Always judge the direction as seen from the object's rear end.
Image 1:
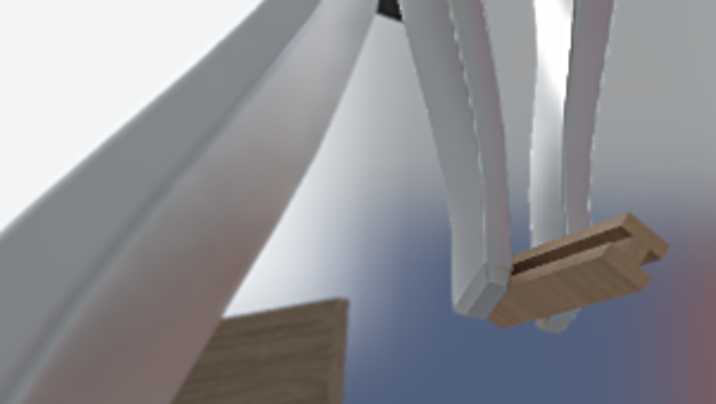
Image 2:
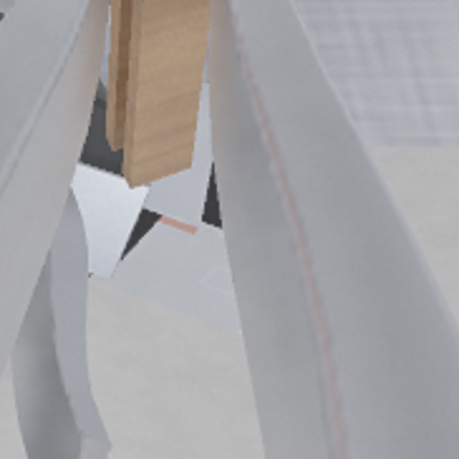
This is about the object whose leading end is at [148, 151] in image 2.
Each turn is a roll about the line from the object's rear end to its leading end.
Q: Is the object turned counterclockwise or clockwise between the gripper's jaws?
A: Counterclockwise

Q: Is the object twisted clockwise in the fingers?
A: No
